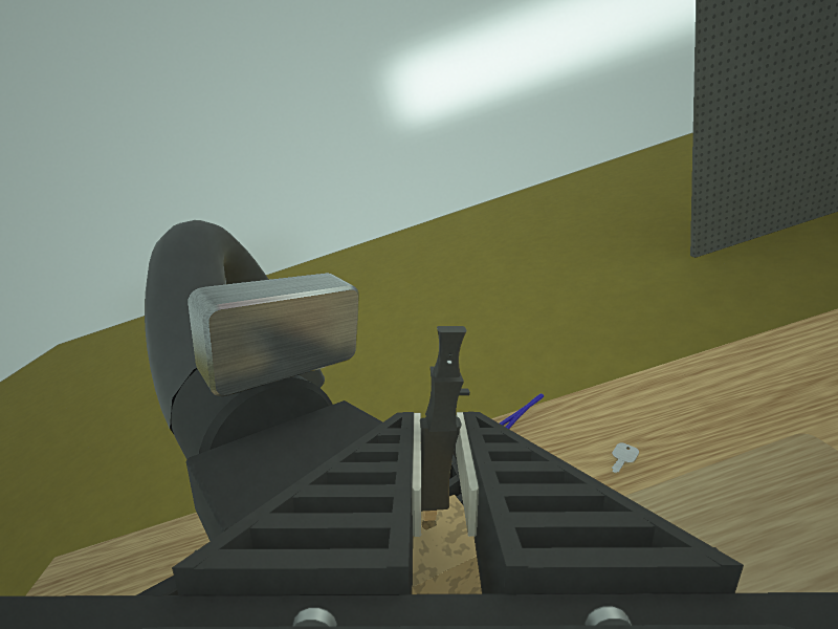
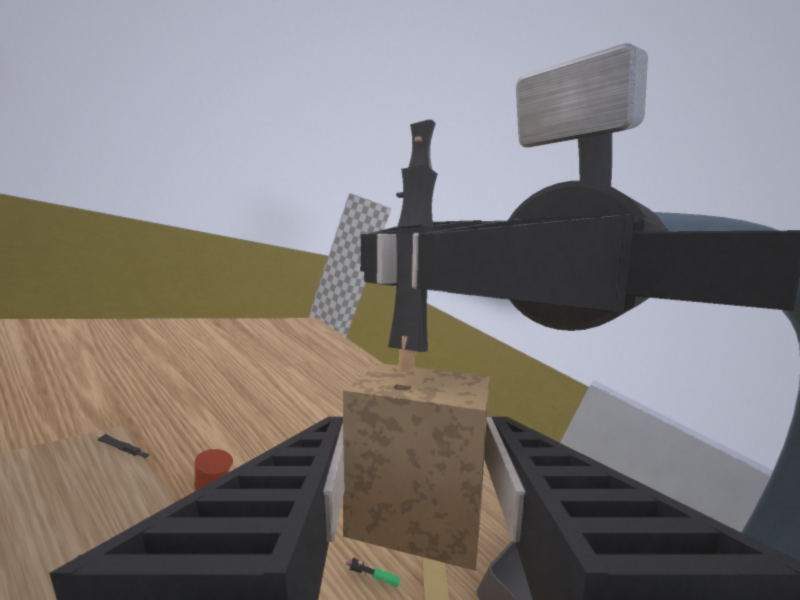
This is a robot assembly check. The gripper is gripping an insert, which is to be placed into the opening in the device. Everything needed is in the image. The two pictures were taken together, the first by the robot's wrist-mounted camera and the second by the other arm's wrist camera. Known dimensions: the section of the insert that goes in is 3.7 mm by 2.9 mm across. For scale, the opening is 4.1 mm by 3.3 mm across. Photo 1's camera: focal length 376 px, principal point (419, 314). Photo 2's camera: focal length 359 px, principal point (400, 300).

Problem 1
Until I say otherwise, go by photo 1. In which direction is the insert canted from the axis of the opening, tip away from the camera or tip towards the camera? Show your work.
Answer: If it were straight, the insert would be seen about 45° from end-on
It's seen about 37° from end-on
Its tail end leans 45 - 37 = 8° towards the camera, so its tip points away from the camera
Final answer: Away

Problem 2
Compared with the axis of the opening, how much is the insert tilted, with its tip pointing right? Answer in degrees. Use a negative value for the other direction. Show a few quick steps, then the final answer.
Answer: Tip at (429, 517)
50 mm back along its center line: (448, 360)
If it were straight, that would be at (429, 345)
The difference has a component of 17.6 px right
At about 4.46 px/mm, that's 17.6 / 4.46 = 3.9 mm
Its tail end leans asin(3.9 / 50) = 4° that way, so its tip points left
Final answer: -4

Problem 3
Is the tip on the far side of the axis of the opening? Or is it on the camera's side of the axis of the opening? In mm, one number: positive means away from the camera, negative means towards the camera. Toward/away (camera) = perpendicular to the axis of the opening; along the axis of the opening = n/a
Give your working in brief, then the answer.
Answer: Photo 1: tip at (429, 517), opening at (429, 524)
Photo 2: tip at (406, 370), opening at (402, 386)
Let g be the gap along the axis, d the offset away from photo 1's camera, and s the offset to the right in photo 1
s ≈ 0.1 mm
In photo 1 it looks 1.6 mm out along the axis: 0.7 g + 0.72 d = 1.6
In photo 2 it looks 3.7 mm out along the axis: 0.93 g - 0.27 d + 0.25 s = 3.7
Solving: g = 3.6 mm, d = -1.3 mm
Final answer: -1.3
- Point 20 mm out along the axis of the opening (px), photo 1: (429, 463)
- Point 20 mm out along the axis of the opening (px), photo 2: (404, 301)
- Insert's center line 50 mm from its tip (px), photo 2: (420, 156)
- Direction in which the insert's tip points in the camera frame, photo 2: [-0.07, 1.00, -0.02]
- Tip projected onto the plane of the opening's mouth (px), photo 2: (405, 385)
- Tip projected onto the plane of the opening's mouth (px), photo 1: (429, 527)

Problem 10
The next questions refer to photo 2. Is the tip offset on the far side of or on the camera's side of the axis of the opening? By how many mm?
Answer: Far side, 0.9 mm

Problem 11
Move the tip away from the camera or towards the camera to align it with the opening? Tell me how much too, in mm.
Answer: Towards, 0.9 mm
